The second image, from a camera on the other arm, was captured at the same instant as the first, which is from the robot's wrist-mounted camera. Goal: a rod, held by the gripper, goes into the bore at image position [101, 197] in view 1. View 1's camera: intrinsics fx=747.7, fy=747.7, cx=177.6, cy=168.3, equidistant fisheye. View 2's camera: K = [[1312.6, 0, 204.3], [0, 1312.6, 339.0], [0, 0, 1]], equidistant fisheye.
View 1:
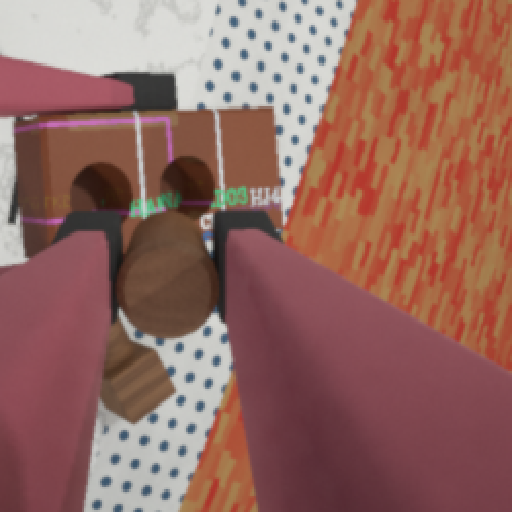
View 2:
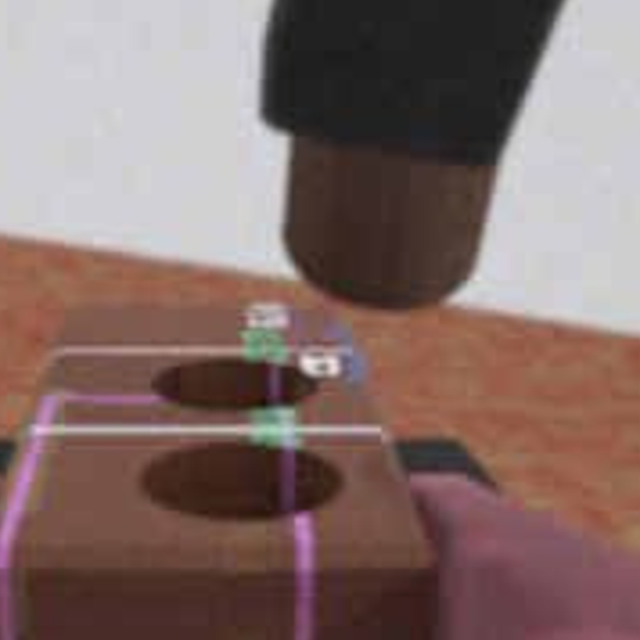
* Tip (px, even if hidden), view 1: [167, 247]
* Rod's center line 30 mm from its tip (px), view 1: [167, 277]
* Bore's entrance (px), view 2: [241, 478]
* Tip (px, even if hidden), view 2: [378, 250]
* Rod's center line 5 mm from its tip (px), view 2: [387, 197]
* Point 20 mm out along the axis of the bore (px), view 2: [243, 191]
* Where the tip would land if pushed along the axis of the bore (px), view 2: [370, 450]
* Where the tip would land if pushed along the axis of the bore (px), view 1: [128, 242]
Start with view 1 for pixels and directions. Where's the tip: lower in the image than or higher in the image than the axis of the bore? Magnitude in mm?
Lower, 8.5 mm
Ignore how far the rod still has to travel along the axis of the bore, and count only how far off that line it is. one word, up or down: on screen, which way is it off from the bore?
down
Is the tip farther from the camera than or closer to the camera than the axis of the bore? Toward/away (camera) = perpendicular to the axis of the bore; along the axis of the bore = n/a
Farther
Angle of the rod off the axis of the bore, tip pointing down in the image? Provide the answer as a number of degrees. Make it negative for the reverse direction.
-7
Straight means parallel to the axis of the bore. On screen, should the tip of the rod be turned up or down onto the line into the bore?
down
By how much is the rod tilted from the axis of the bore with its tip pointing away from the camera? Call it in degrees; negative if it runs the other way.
31
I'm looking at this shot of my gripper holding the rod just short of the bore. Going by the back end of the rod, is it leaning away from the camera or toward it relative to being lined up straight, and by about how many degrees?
Toward the camera, 31°
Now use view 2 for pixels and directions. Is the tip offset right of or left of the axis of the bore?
Right
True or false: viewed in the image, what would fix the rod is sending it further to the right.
False
